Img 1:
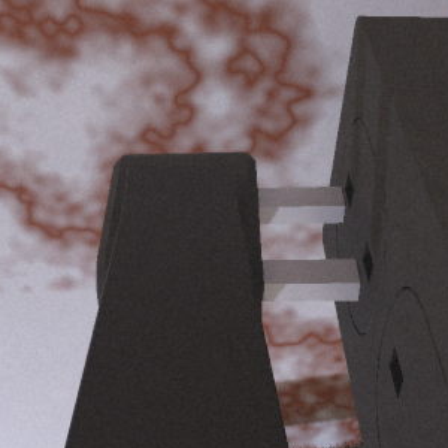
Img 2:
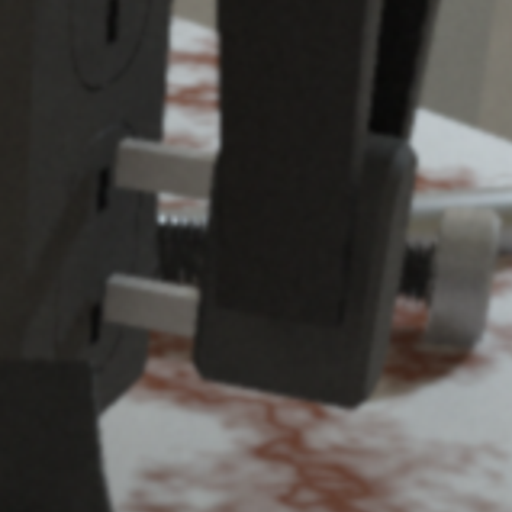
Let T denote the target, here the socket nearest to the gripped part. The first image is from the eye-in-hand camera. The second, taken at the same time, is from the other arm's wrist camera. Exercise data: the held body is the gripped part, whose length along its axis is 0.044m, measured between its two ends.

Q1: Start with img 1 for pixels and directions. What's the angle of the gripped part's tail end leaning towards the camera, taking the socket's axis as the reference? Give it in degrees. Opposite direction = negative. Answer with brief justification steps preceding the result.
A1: If it were straight, the gripped part would be seen about 78° from end-on
It's seen about 81° from end-on
Its tail end leans 81 - 78 = 3° away from the camera, so its tip points towards the camera
Final answer: -3

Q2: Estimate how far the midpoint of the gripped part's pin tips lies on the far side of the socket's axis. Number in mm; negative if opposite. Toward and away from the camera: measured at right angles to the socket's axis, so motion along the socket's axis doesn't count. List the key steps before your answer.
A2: Img 1: tip at (351, 239), socket at (357, 224)
Img 2: tip at (111, 230), socket at (99, 257)
Let g be the gap along the axis, d the offset away from img 1's camera, and s the offset downward in img 1
s ≈ 2.9 mm
In img 1 it looks 1.0 mm out along the axis: 0.98 g + 0.21 d = 1.0
In img 2 it looks -4.5 mm across the axis (down is positive): 0.52 d - 0.85 s = -4.5
Solving: g = 1.9 mm, d = -3.9 mm
Final answer: -3.9

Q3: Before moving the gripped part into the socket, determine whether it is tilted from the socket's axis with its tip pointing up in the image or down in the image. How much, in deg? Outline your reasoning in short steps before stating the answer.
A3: Tip at (351, 239)
30 mm back along its center line: (186, 242)
If it were straight, that would be at (186, 237)
The difference has a component of 4.9 px down in the image
At about 5.47 px/mm, that's 4.9 / 5.47 = 0.9 mm
Its tail end leans asin(0.9 / 30) = 2° that way, so its tip points up in the image
Final answer: up, 2°

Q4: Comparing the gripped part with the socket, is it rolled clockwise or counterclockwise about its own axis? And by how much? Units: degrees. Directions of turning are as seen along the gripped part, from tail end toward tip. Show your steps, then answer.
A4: Across its tip, its midline runs from (350, 248) to (352, 231)
Matched to the socket, that would run from (350, 248) to (352, 231)
So it's rolled about 0°
Final answer: 0°
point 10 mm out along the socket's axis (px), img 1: (304, 223)
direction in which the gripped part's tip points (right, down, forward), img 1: [1.00, -0.01, -0.06]
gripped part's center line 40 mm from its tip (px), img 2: (364, 275)
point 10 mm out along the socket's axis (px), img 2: (158, 268)
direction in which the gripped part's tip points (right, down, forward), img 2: [-0.92, -0.23, 0.31]
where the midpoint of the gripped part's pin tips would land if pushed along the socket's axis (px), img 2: (100, 228)
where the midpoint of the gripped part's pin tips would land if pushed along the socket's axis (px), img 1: (362, 240)

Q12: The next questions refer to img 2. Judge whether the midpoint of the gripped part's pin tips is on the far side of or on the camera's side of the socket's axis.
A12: camera's side

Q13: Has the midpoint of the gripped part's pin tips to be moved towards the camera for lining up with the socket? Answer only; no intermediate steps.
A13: no
